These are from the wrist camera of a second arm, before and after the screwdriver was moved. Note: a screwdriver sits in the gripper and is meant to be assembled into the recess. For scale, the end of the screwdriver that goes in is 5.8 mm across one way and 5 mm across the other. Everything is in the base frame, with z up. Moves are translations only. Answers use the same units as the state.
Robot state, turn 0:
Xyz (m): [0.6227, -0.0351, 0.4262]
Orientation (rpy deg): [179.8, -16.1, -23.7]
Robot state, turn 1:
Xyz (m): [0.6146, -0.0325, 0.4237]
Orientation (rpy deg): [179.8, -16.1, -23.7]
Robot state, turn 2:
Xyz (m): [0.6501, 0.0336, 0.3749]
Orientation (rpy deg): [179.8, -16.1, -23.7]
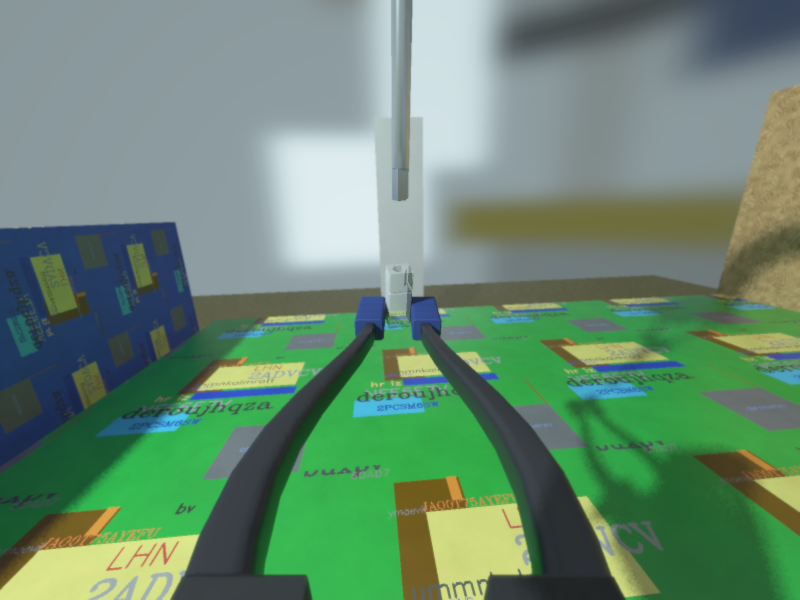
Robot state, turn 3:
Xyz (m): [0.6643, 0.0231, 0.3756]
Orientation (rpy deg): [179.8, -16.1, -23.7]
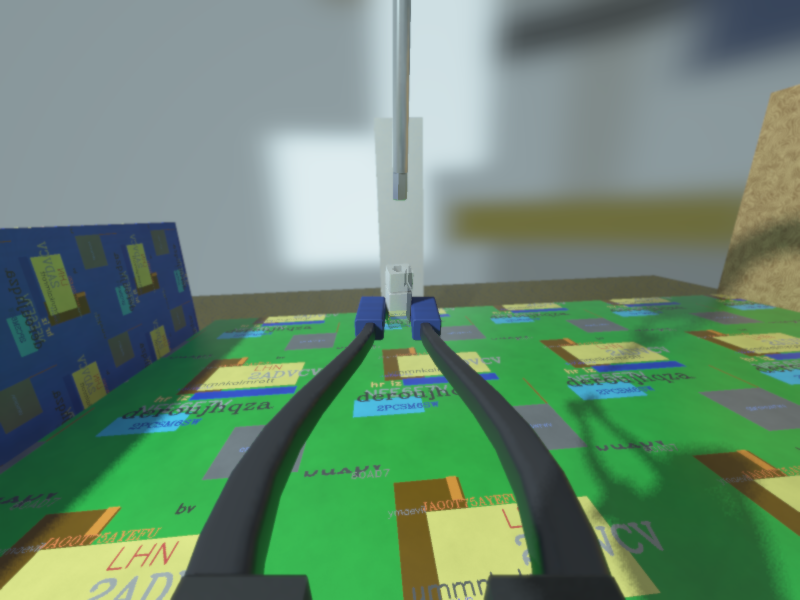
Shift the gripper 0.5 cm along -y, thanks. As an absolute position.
[0.6643, 0.0181, 0.3756]
